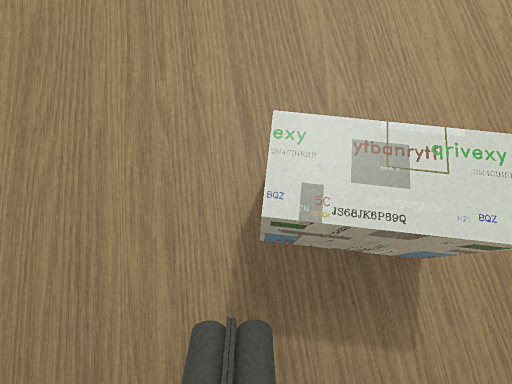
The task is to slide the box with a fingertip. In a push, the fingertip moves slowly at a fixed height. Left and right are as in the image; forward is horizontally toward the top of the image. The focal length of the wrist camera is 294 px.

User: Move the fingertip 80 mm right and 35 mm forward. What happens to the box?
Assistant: It slides, and turns counterclockwise by about 15° (seen from above).
